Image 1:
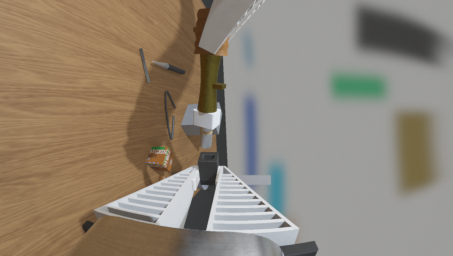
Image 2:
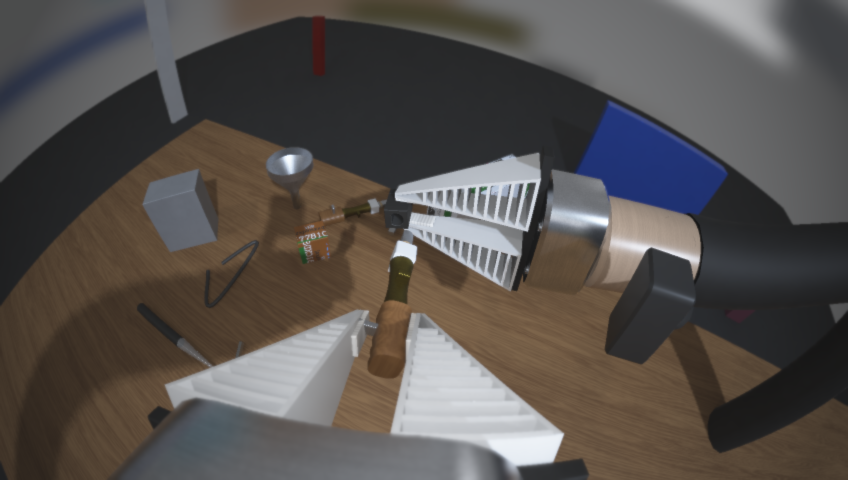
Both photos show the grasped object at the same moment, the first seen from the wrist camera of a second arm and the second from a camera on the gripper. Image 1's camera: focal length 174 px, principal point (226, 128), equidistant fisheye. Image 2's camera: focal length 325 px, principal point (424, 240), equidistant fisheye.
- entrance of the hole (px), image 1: (208, 156)
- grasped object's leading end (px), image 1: (205, 145)
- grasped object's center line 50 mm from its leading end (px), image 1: (209, 72)
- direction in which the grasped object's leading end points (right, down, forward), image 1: [-0.09, 0.90, 0.42]
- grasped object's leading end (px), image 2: (406, 235)
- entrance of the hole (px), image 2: (396, 219)
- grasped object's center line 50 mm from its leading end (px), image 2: (396, 298)
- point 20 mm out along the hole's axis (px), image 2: (390, 241)
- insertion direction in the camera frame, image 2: [0.09, -0.67, 0.74]
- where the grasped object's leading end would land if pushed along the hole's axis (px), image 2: (409, 220)
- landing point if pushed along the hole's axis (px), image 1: (206, 162)
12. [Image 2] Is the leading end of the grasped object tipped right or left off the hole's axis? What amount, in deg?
left, 1°
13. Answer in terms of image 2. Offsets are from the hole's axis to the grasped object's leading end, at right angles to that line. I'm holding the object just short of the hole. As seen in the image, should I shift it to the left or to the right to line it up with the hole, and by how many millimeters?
To the left, 8 mm
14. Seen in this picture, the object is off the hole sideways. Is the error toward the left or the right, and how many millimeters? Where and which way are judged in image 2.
Toward the right, 8 mm
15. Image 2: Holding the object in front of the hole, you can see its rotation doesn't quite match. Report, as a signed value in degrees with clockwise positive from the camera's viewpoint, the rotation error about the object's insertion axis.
+20 degrees
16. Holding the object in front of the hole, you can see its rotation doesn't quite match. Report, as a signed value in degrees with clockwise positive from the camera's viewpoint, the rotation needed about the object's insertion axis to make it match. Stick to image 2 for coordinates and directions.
-20 degrees
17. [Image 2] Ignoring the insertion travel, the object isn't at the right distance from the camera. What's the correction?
Move it farther from the camera.
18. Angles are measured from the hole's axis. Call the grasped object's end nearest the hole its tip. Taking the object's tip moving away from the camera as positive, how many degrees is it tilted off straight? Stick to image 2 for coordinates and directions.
6°
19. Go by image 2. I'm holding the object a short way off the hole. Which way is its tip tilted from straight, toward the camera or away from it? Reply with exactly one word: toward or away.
away
